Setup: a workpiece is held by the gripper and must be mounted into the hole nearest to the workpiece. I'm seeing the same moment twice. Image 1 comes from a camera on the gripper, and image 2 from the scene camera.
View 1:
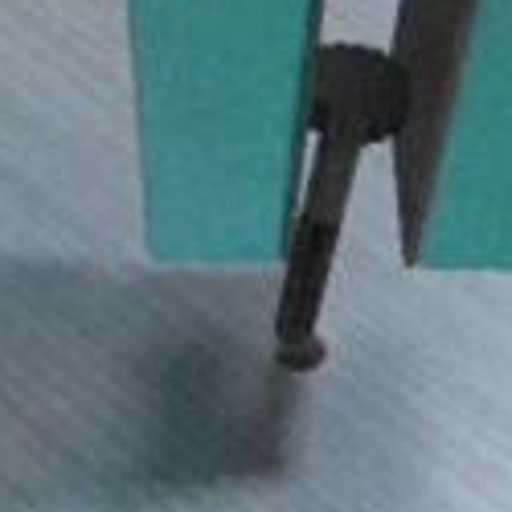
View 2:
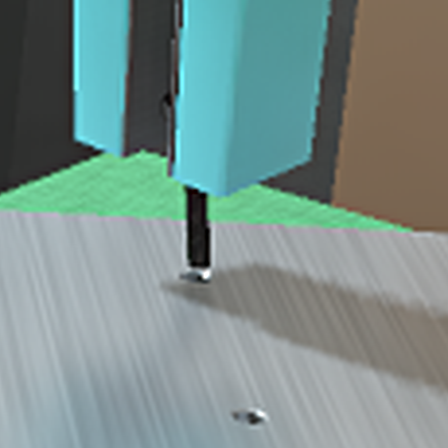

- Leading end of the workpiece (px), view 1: (293, 330)
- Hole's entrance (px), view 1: (299, 349)
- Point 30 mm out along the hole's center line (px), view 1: (364, 50)
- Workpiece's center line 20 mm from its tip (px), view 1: (348, 106)
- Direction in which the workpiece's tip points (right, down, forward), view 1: [-0.10, 0.62, 0.78]
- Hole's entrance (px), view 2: (195, 276)
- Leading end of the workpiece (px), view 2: (199, 264)
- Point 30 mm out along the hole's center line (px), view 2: (223, 43)
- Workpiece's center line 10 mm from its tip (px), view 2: (195, 189)
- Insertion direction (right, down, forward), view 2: [-0.14, 0.96, 0.24]
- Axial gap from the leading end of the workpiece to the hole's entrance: 2 mm
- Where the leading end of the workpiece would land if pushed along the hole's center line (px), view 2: (197, 278)
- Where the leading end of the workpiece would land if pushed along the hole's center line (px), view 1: (290, 344)
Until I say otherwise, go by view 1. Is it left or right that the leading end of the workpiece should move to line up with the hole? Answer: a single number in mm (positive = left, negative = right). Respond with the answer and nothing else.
-1
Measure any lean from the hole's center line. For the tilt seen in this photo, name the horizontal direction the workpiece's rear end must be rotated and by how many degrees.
Left, 1.5°
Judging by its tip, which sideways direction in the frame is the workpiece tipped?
Left
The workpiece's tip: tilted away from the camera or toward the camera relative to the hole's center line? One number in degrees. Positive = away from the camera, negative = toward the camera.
-10.2
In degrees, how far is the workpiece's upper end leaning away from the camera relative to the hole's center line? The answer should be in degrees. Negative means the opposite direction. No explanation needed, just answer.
10.2
